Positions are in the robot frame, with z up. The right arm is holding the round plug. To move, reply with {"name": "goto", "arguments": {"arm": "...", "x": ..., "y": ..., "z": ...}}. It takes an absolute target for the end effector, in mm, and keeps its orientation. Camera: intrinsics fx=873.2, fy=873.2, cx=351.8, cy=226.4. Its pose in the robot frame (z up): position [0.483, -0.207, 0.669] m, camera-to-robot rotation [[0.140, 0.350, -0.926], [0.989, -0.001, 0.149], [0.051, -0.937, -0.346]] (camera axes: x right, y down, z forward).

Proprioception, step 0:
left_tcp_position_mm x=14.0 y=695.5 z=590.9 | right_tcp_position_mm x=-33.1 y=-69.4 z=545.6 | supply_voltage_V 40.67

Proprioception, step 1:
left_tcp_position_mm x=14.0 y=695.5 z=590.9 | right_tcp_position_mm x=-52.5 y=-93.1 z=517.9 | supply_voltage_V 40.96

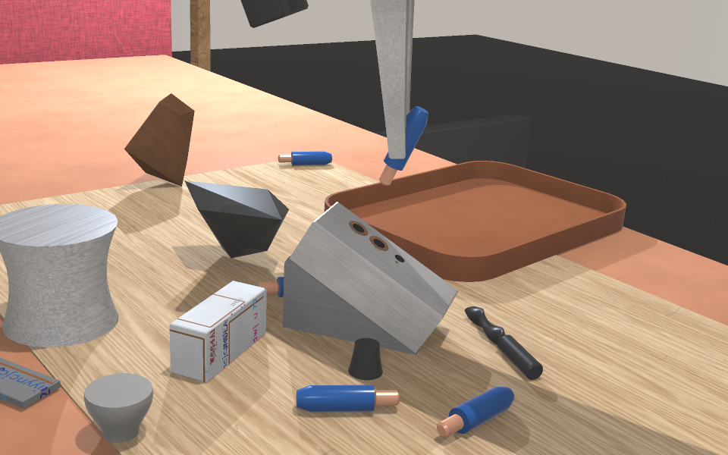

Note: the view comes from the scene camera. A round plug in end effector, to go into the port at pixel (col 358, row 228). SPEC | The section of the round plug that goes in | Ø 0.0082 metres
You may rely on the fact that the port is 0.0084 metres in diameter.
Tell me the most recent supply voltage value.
40.96 V
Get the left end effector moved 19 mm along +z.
{"name": "goto", "arguments": {"arm": "left", "x": 14.0, "y": 695.5, "z": 609.9}}
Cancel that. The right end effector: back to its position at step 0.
{"name": "goto", "arguments": {"arm": "right", "x": -33.1, "y": -69.4, "z": 545.6}}
